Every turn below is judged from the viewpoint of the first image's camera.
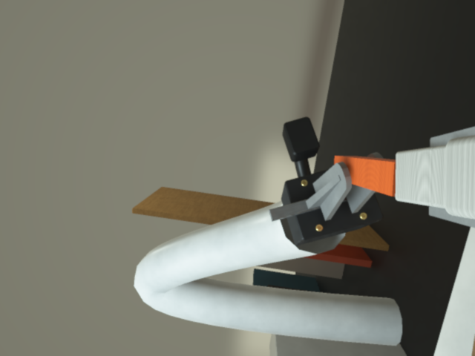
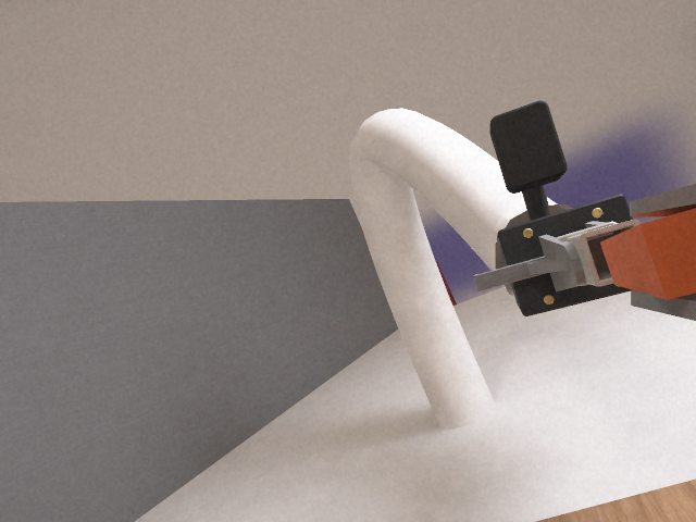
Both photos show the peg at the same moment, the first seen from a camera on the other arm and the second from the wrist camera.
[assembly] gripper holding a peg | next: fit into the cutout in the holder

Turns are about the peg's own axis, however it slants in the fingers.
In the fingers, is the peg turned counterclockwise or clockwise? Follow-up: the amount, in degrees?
16° clockwise
